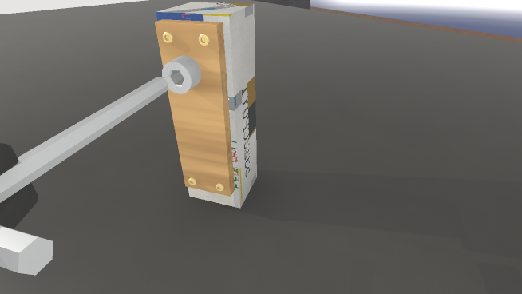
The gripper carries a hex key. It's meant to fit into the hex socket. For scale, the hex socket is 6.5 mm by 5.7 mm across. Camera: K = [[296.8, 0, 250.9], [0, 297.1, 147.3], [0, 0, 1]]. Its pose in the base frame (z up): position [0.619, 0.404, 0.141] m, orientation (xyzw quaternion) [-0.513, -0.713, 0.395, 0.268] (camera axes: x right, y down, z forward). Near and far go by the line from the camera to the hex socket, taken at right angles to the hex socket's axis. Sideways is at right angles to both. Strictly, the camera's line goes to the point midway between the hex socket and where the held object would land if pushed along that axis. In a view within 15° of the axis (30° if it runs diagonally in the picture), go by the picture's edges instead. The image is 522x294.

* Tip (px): [162, 83]
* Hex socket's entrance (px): [176, 78]
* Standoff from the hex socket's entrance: 6 mm
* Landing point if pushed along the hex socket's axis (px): [170, 78]
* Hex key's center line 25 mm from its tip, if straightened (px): [118, 111]
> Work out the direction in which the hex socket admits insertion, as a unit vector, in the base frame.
[-1.00, 0.00, 0.00]
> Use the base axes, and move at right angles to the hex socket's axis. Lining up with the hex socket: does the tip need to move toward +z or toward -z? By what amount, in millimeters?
0 mm
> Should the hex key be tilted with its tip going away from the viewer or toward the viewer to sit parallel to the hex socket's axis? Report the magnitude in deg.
0°
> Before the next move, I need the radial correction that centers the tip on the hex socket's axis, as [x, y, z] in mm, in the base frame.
[0.0, 2.8, 0.5]
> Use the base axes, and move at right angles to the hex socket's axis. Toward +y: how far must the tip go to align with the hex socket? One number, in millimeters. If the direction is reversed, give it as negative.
3
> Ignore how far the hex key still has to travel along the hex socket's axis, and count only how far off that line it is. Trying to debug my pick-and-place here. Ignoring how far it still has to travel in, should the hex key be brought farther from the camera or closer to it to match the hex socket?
Closer
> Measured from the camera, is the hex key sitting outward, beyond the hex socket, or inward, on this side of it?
Outward
